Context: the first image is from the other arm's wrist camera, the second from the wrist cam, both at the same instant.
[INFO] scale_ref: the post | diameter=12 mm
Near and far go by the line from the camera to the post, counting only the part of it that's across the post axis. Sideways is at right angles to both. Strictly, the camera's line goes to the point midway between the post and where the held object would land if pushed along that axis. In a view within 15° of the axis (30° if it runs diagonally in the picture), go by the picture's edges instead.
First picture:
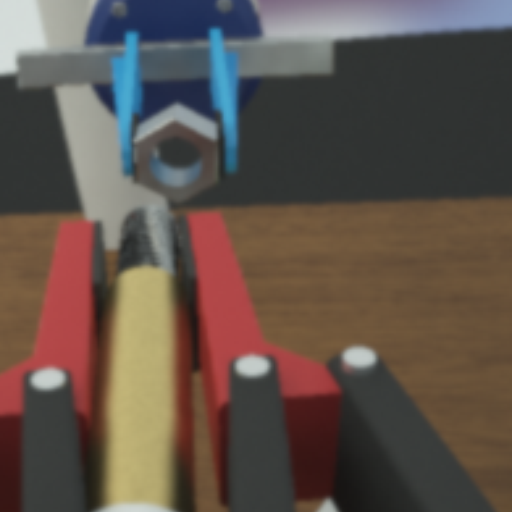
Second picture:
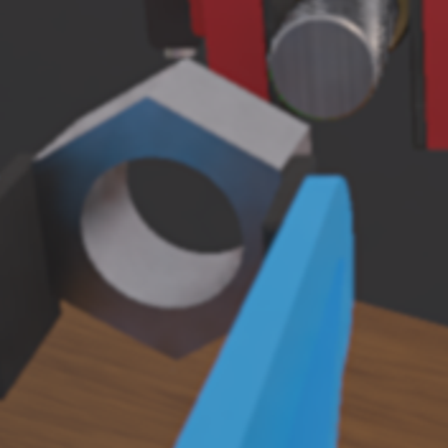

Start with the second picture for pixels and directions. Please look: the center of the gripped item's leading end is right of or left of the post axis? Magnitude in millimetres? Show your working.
Leading end at [200, 185], post at [322, 68]
Gap along the axis ≈ 34.9 mm
Pushed straight on, it lands at [269, 68]
Its miss has a component of 47.2 px left
Scale that way ≈ 9.63 px/mm
Offset = 47.2 / 9.63 = 4.9 mm
Final answer: Left, 4.9 mm
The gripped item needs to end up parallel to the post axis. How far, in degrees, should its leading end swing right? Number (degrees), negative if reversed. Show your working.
Leading end at [200, 185]
10 mm back along its center line: [162, 232]
If it were straight, that would be at [172, 231]
The difference has a component of 8.5 px left
At about 13.29 px/mm, that's 8.5 / 13.29 = 0.6 mm
Its rear end leans asin(0.6 / 10) = 3° that way, so its leading end points right
Final answer: -3
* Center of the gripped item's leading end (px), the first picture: [176, 161]
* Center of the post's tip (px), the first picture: [149, 229]
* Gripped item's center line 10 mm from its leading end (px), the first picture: [178, 146]
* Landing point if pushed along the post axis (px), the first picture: [177, 228]
